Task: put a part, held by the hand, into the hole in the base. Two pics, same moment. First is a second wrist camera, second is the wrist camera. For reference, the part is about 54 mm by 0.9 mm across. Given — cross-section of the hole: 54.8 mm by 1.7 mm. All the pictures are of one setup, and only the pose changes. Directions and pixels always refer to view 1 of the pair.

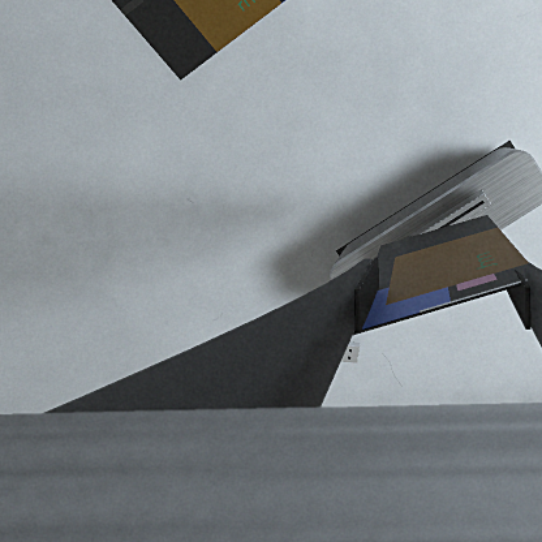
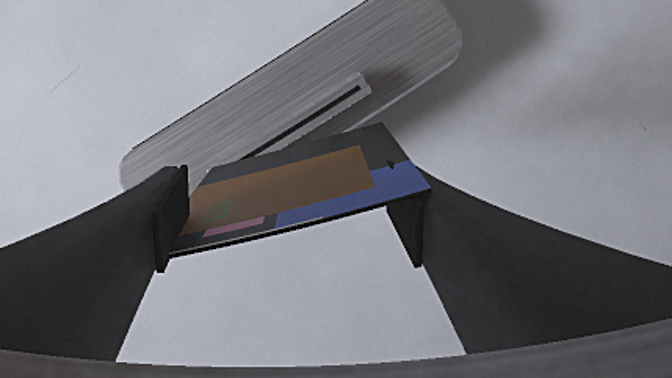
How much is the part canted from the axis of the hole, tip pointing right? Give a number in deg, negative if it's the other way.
-0.8
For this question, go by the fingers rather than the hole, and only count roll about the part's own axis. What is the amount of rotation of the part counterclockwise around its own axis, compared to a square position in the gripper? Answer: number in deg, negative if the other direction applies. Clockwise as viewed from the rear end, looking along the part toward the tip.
14.5
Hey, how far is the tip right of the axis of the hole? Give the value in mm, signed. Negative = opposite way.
-2.9
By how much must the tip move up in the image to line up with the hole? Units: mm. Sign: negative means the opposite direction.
-2.7
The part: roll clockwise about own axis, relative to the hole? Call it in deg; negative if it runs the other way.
16.9
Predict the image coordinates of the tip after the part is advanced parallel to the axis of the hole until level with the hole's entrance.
(433, 224)

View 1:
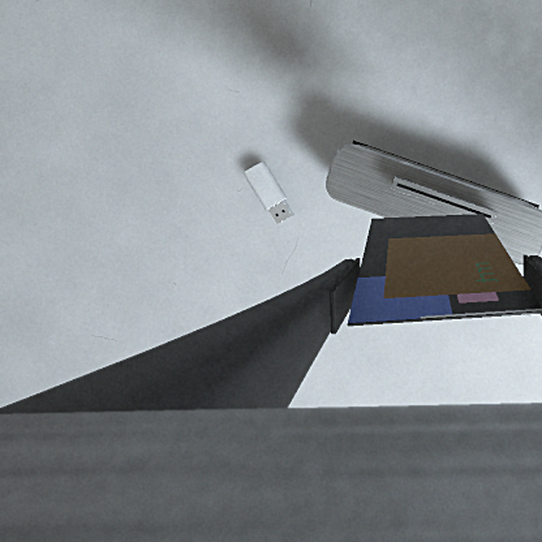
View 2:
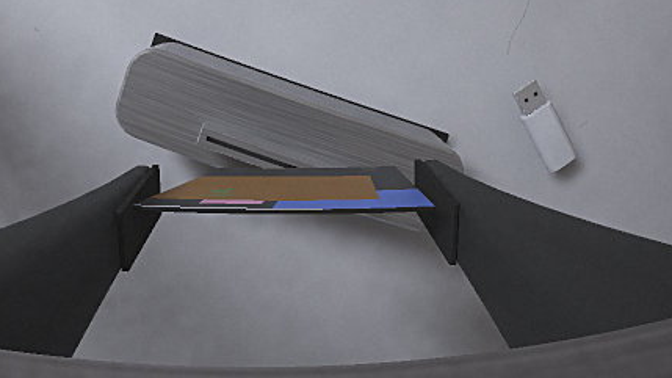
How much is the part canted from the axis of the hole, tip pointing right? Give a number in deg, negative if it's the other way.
-5.3
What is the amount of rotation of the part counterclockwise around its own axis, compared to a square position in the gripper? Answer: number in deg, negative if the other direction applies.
-0.4
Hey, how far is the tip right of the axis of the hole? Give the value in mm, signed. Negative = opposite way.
-8.1
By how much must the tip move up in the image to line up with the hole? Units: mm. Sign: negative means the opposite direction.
4.9
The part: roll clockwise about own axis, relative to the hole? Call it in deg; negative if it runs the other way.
-20.4
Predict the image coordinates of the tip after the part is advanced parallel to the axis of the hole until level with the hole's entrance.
(429, 209)

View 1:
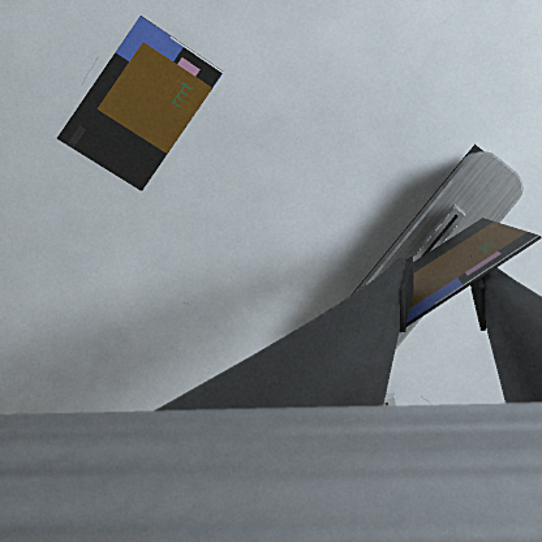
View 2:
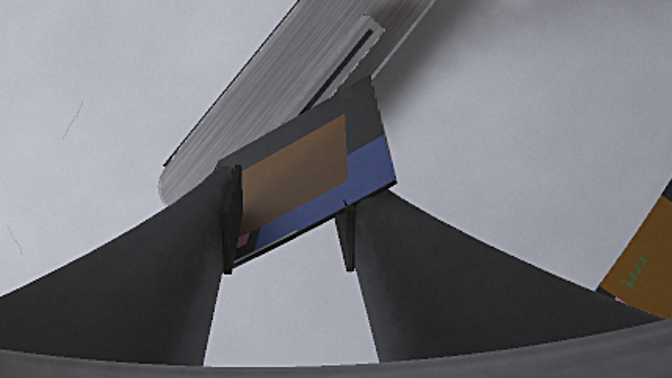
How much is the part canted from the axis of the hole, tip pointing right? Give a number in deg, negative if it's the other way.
-4.6
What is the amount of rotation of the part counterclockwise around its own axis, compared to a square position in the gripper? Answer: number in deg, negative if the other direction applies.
30.5
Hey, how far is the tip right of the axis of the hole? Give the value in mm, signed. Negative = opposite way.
7.2
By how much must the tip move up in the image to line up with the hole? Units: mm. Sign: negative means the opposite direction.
-6.0
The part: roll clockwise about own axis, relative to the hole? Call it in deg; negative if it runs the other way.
19.3
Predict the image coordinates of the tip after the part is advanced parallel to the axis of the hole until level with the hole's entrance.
(436, 245)

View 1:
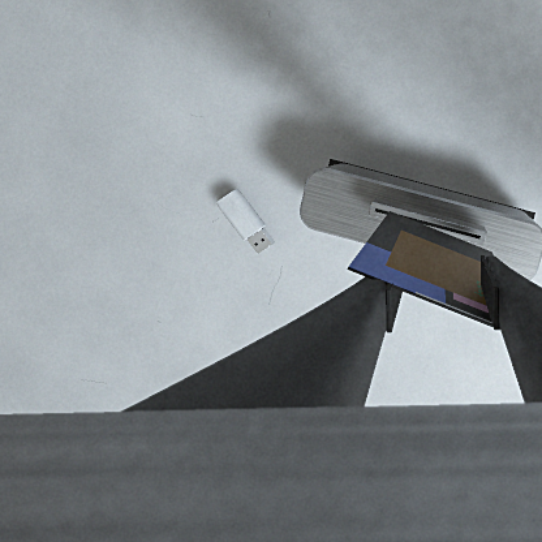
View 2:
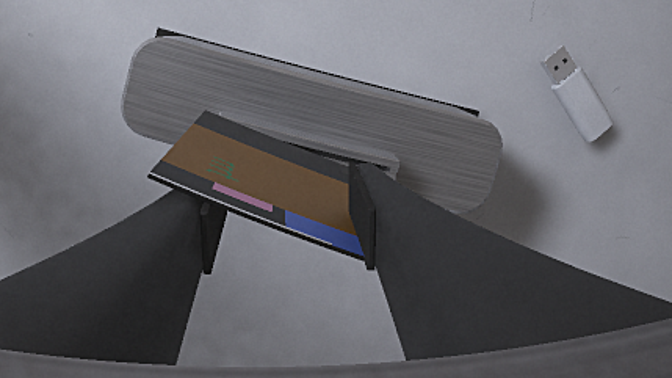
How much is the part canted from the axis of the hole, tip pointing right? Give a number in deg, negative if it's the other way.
-0.3
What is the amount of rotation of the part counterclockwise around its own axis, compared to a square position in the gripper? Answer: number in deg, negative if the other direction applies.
-23.2
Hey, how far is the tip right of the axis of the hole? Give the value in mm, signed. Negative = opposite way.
6.6
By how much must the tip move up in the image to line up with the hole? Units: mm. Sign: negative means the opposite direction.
2.9
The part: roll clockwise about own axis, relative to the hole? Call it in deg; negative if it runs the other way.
7.3
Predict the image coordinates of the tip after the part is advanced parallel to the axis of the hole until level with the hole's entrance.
(440, 229)

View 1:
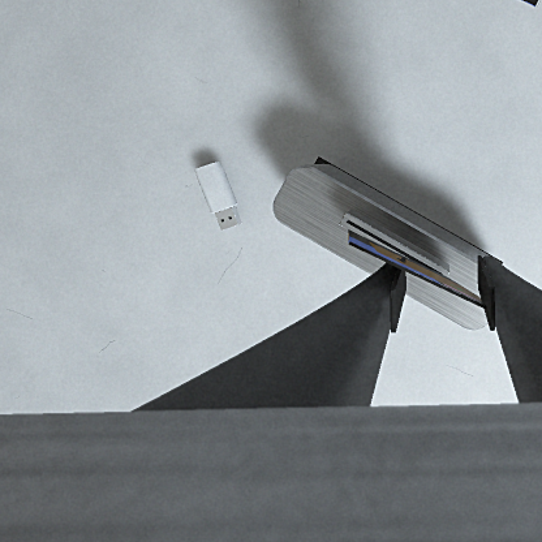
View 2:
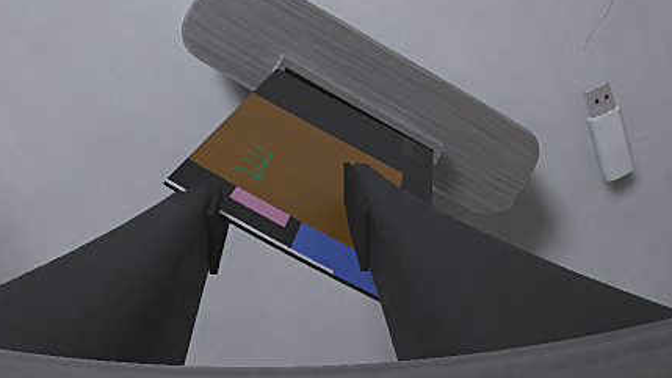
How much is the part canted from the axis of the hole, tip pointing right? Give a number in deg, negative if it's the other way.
-13.1
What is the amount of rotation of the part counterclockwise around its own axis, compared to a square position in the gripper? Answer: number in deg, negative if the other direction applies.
-27.2
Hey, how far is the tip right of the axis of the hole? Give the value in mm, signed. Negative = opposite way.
2.7
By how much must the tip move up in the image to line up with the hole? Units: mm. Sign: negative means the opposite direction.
1.6
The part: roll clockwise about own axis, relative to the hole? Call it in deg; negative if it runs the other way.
-2.9
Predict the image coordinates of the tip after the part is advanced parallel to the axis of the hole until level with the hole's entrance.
(399, 251)
